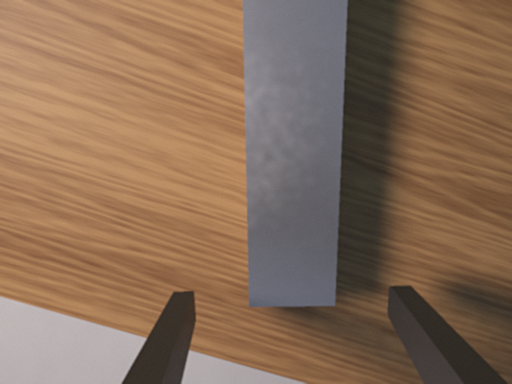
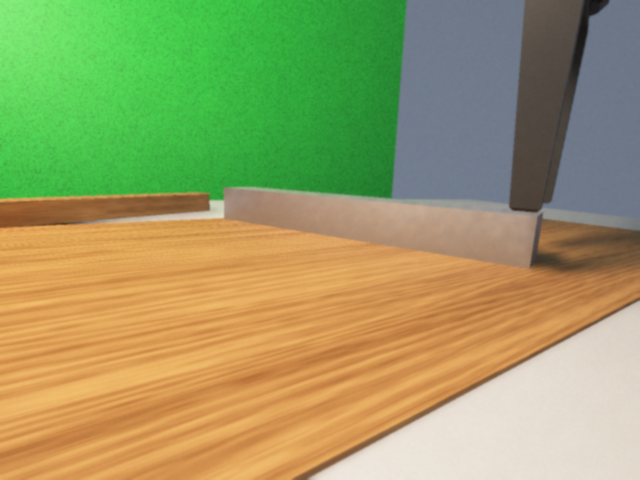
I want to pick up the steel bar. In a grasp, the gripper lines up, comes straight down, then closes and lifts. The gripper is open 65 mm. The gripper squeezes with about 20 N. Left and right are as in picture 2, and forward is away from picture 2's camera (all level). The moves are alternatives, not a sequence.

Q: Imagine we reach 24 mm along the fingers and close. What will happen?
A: It swings in the fingers, since they grip too far from its center of mass.

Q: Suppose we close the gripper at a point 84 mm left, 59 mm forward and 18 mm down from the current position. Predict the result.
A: It's held firmly, and lifts cleanly.
